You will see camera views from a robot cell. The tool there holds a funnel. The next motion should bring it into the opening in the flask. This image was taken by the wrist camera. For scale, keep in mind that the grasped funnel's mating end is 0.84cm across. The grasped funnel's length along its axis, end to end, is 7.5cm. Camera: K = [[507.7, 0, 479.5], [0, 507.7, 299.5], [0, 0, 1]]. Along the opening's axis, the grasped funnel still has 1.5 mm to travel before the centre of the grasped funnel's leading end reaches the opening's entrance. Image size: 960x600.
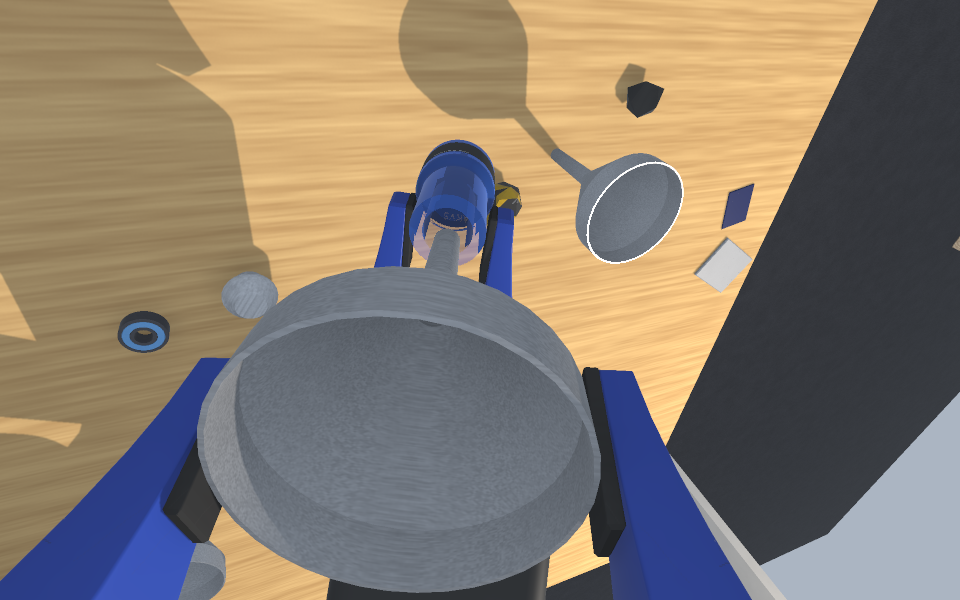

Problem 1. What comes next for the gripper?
Shift the funnel 1.8 mm toward the viewer. Then slide it straight in.
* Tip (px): [447, 240]
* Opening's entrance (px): [447, 232]
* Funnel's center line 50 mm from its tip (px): [423, 359]
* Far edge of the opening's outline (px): [443, 254]
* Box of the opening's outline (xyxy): [422, 207, 472, 255]
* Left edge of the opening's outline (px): [422, 226]
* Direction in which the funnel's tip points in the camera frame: [0.02, -0.50, 0.86]
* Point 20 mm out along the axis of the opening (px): [440, 267]
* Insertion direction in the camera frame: [0.02, -0.50, 0.86]
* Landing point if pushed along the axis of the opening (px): [447, 238]
